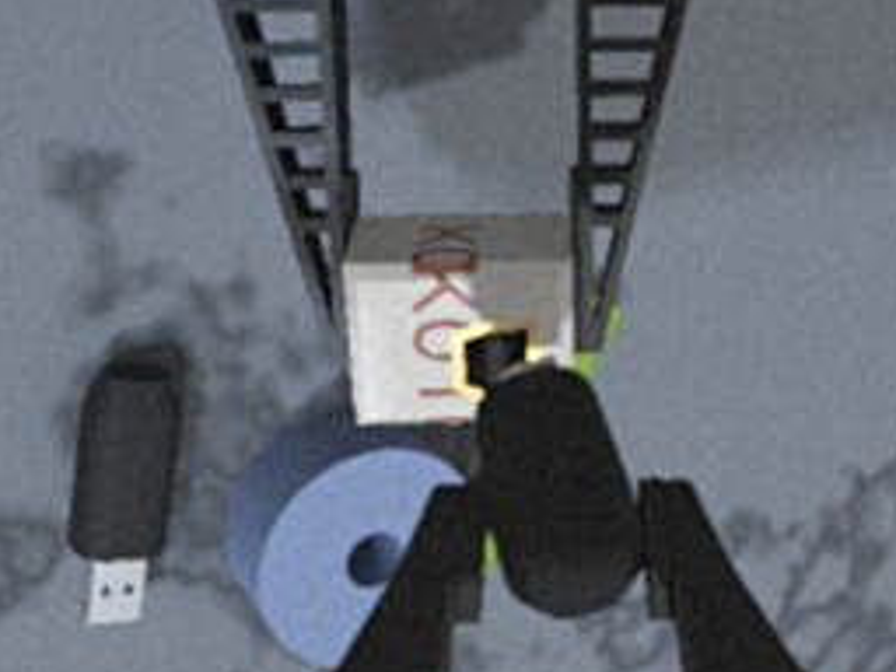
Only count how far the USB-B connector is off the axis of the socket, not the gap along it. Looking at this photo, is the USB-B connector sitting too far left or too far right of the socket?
It's sitting too far right.
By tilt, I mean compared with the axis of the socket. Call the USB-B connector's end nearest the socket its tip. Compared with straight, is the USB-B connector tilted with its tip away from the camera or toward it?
It's tilted with its tip away from the camera.
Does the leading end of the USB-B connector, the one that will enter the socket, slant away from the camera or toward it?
away
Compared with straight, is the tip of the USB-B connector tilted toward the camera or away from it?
The tip is tilted 10° away from the camera.
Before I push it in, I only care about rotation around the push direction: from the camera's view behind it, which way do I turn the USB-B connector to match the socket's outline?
Clockwise
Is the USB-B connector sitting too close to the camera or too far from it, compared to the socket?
Too close
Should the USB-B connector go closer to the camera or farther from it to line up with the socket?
Farther
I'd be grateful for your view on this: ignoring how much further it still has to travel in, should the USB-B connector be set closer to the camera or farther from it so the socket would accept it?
farther
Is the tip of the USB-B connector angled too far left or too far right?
Too far left
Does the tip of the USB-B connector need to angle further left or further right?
Further right
